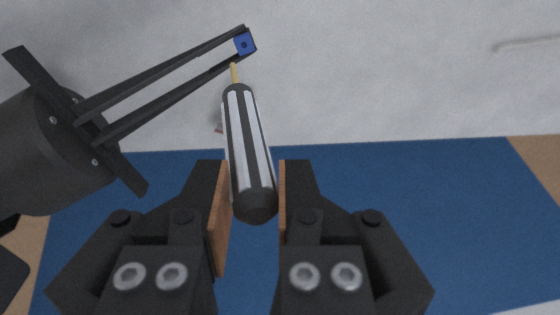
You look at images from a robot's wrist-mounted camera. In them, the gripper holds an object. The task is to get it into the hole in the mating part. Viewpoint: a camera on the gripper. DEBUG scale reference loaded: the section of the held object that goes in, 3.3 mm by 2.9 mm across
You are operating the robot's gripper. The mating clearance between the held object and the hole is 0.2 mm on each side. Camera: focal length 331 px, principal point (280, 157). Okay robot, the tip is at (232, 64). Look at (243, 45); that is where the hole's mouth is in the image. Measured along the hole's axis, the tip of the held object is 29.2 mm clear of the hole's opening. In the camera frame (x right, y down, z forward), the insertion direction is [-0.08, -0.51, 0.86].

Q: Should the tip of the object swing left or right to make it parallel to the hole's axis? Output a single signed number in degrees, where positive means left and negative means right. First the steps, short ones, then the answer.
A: Tip at (232, 64)
50 mm back along its center line: (241, 117)
If it were straight, that would be at (226, 99)
The difference has a component of 13.3 px right
At about 2.56 px/mm, that's 13.3 / 2.56 = 5.2 mm
Its tail end leans asin(5.2 / 50) = 6° that way, so its tip points left
Final answer: -6
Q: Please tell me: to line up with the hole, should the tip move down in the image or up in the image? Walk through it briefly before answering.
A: Tip at (232, 64), hole at (243, 45)
Gap along the axis ≈ 29.2 mm
Pushed straight in, it lands at (234, 51)
Its miss has a component of 6.4 px down in the image
Scale that way ≈ 1.75 px/mm
Offset = 6.4 / 1.75 = 3.7 mm
Final answer: Up
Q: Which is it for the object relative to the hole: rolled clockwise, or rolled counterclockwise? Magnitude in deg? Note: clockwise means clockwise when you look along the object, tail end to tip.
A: Can't tell exactly from this view: somewhere between 7° clockwise and 34° counterclockwise. I'd look again from closer, or from another side.
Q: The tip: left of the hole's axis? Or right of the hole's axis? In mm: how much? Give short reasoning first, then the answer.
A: Tip at (232, 64), hole at (243, 45)
Gap along the axis ≈ 29.2 mm
Pushed straight in, it lands at (234, 51)
Its miss has a component of 9.4 px left
Scale that way ≈ 1.71 px/mm
Offset = 9.4 / 1.71 = 5.5 mm
Final answer: Left, 5.5 mm
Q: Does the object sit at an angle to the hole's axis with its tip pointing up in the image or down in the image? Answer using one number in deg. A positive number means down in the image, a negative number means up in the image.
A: -9
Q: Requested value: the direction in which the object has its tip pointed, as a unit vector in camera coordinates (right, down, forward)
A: [-0.18, -0.63, 0.75]
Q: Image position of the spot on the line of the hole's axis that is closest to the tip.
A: (242, 57)
